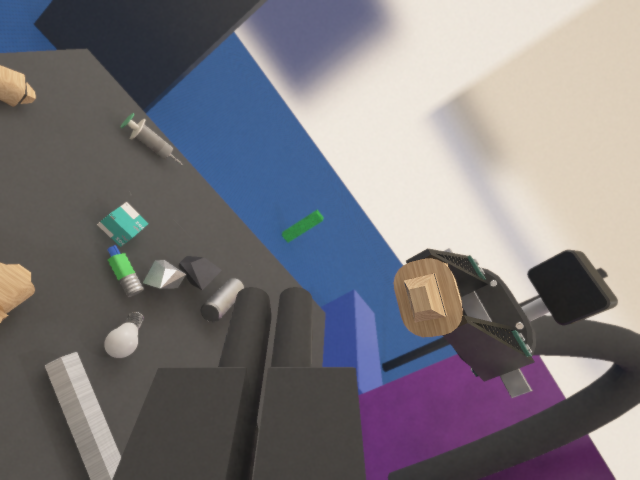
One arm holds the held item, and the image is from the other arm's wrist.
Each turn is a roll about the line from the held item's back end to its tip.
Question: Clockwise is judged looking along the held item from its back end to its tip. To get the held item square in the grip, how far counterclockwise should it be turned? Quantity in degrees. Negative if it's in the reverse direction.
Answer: -14.2
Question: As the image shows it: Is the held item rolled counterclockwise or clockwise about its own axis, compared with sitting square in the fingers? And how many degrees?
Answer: Clockwise, 14.2 degrees
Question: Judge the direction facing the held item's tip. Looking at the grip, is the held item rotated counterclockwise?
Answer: No
